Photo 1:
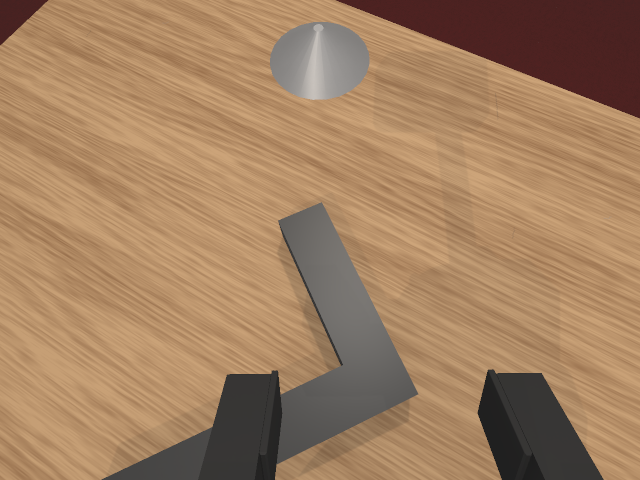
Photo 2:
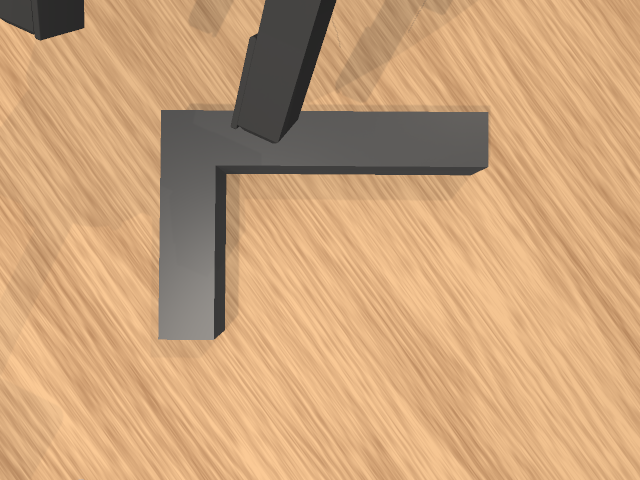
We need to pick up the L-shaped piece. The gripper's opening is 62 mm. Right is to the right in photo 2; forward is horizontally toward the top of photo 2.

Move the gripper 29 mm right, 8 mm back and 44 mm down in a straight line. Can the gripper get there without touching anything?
Yes
